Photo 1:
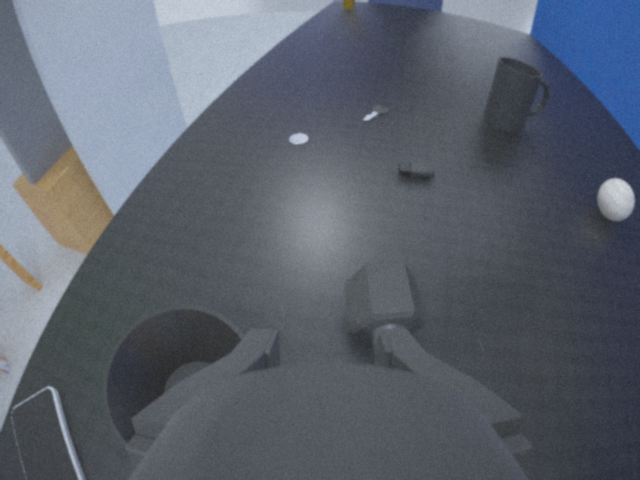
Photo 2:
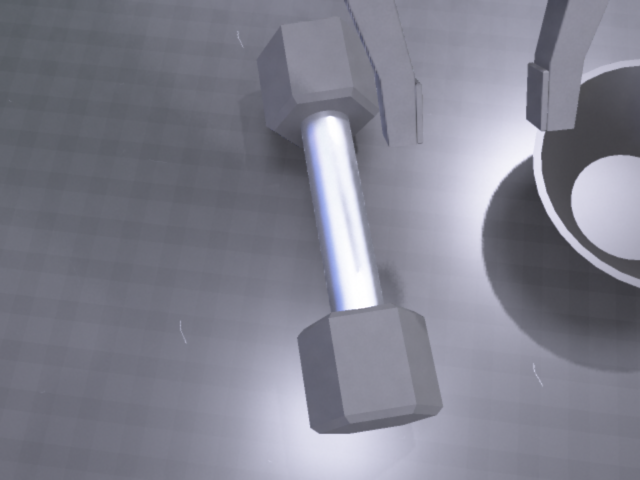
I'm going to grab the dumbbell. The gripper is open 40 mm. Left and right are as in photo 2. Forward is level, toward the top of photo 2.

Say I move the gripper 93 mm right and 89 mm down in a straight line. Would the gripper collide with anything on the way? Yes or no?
Yes
